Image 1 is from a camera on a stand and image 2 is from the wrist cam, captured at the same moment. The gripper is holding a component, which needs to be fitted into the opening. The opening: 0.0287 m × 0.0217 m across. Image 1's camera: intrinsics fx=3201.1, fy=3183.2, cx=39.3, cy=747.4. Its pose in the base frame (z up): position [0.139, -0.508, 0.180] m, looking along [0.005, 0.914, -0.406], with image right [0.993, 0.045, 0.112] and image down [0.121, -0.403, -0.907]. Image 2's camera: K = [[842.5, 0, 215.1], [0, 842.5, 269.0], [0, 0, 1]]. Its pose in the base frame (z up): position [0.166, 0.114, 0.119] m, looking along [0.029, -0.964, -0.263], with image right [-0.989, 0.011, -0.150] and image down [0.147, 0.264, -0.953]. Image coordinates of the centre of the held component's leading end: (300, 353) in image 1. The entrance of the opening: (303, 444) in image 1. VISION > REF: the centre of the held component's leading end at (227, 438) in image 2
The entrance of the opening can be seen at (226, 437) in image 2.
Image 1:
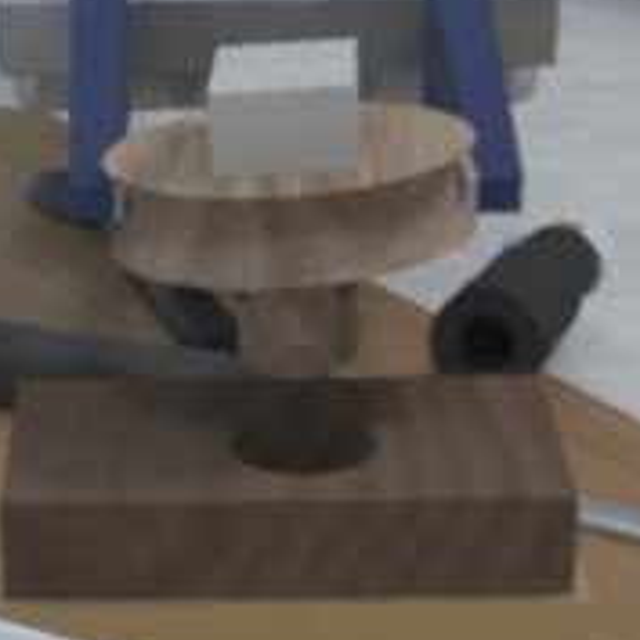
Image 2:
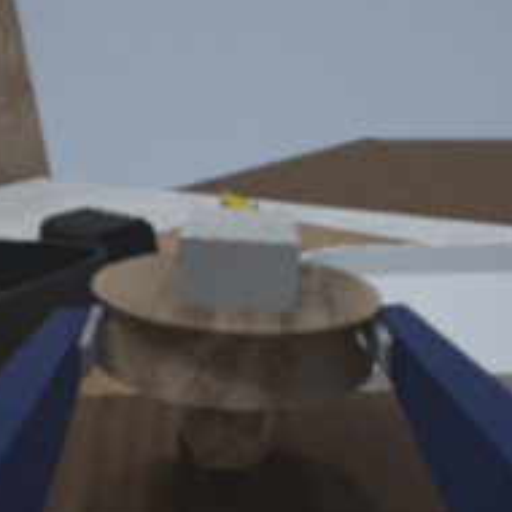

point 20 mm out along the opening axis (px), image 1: (304, 313)
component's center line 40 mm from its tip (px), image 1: (285, 92)
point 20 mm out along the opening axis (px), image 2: (225, 353)
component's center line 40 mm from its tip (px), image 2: (239, 243)
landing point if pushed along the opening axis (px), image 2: (228, 477)
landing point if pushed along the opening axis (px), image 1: (299, 407)

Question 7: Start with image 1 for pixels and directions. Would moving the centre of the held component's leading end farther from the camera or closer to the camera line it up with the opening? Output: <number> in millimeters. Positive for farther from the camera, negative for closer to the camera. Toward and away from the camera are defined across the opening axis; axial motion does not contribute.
-18

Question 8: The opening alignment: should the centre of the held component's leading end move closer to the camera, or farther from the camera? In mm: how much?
closer, 18 mm

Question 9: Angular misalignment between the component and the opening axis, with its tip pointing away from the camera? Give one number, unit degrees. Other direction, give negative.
+1

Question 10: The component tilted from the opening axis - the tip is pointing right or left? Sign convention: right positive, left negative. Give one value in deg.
+3

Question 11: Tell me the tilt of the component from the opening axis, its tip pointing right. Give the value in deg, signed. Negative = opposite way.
+3
